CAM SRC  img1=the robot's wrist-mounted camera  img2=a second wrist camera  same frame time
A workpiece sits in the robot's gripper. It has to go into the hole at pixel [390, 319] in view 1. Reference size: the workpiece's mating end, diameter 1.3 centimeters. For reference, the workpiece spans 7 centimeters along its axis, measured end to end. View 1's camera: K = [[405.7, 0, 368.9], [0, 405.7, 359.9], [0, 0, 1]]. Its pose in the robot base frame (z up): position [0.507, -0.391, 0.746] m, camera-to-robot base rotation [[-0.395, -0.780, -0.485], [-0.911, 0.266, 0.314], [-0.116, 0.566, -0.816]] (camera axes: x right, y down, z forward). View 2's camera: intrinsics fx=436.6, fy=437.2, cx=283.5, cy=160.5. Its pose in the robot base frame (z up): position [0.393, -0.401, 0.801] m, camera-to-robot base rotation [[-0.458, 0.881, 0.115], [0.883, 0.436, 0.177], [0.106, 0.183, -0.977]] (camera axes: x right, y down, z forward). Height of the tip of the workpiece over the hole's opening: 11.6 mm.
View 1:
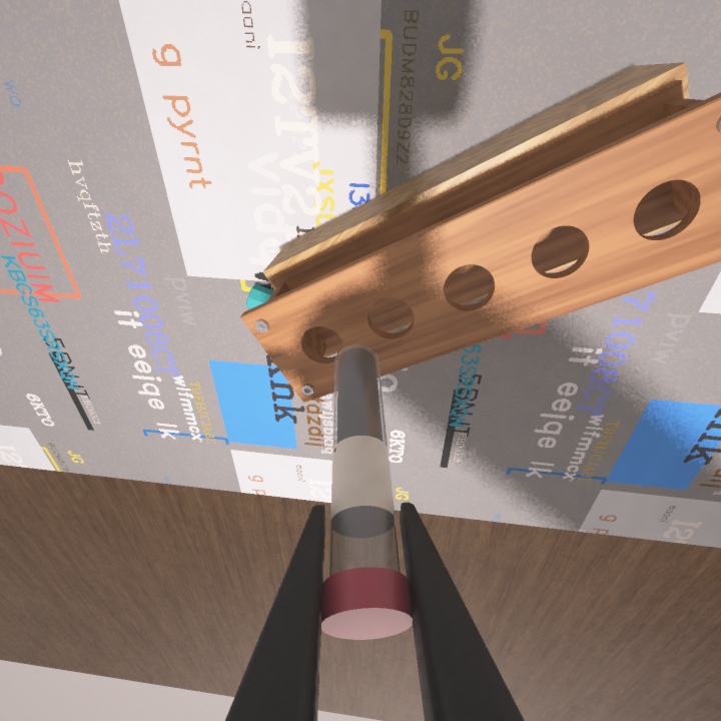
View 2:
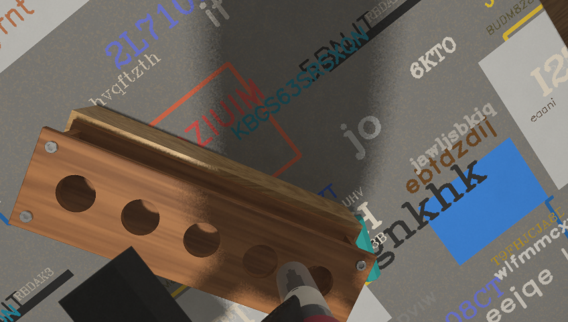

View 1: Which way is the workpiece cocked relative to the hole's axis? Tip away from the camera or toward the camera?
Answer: toward

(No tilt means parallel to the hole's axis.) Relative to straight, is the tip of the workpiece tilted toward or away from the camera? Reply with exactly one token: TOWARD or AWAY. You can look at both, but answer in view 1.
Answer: TOWARD

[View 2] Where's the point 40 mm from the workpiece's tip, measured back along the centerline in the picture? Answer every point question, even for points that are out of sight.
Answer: [306, 313]

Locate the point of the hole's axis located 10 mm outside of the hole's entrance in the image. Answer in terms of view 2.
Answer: [261, 272]

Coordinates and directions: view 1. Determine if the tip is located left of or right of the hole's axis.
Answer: left

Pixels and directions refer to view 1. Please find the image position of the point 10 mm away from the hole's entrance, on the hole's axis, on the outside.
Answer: [388, 335]

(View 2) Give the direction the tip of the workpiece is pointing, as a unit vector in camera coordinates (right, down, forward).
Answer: [-0.08, 0.01, 1.00]

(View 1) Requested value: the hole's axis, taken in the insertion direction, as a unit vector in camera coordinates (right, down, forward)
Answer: [0.12, -0.57, 0.82]

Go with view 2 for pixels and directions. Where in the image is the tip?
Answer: [293, 277]

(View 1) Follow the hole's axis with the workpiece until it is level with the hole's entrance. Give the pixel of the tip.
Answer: [361, 338]

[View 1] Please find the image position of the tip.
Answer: [356, 359]

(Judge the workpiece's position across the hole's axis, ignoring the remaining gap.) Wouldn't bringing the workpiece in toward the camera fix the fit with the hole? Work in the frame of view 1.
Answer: Yes

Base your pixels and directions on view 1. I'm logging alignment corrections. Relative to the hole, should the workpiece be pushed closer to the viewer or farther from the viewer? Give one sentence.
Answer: It should be pushed closer to the viewer.

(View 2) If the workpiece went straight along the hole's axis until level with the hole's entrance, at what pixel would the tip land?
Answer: [289, 265]

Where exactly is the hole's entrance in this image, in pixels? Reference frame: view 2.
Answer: [260, 261]

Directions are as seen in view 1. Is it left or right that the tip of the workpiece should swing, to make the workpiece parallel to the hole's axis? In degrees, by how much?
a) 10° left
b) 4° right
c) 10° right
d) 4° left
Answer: c

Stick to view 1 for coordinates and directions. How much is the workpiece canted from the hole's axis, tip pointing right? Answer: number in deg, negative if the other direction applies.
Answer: -10

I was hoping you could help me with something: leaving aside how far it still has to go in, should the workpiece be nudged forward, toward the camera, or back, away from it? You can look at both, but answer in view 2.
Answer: forward

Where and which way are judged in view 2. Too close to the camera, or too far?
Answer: Too far.
